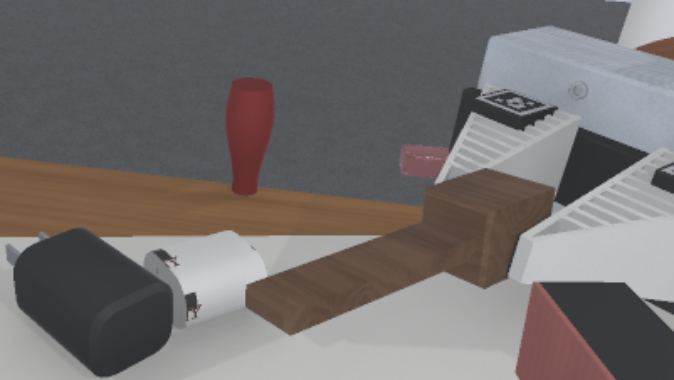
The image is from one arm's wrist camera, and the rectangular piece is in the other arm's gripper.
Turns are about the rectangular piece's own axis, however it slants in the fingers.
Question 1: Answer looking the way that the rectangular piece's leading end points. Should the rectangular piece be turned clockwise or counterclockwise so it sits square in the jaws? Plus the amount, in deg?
9° counterclockwise

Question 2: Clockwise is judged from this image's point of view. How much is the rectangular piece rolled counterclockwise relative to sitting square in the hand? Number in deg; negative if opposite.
9
